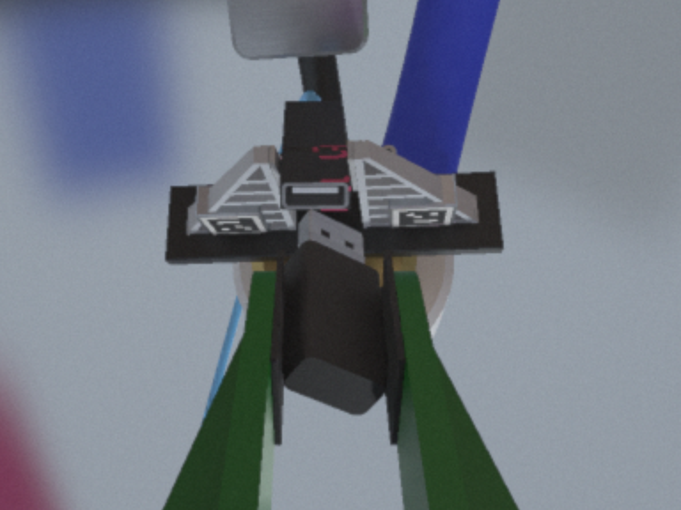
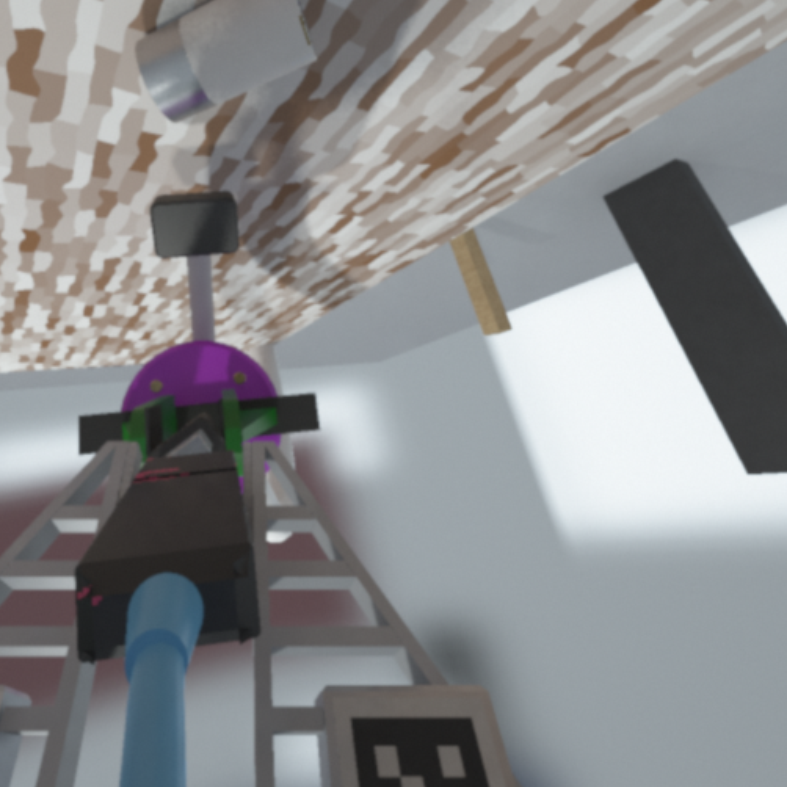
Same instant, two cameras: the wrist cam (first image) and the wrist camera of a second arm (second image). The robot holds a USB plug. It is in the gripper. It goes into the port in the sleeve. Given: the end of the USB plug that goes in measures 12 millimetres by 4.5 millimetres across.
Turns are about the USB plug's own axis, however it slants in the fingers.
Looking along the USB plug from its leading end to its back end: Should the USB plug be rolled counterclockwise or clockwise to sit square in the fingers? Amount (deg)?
31.1° clockwise
